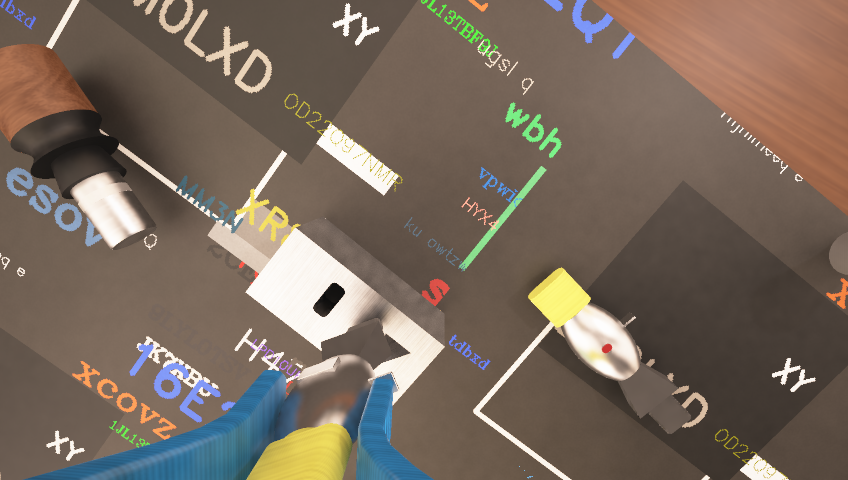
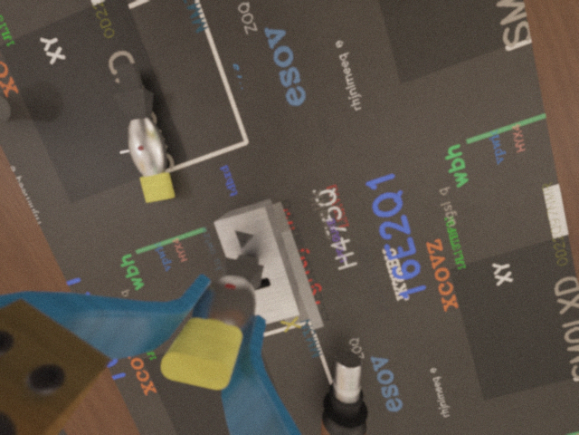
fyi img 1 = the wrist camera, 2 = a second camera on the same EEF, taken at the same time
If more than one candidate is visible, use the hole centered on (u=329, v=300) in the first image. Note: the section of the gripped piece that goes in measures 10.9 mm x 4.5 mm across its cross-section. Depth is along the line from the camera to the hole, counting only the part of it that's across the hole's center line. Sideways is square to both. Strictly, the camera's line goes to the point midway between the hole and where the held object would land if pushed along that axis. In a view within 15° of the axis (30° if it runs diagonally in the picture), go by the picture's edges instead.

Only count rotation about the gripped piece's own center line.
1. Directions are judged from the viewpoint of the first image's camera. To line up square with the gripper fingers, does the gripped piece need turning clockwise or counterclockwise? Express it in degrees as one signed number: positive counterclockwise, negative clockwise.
-24.9

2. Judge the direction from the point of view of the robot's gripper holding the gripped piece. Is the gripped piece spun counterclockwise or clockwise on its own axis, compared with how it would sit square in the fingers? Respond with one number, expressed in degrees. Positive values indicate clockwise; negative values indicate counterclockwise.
-24.9
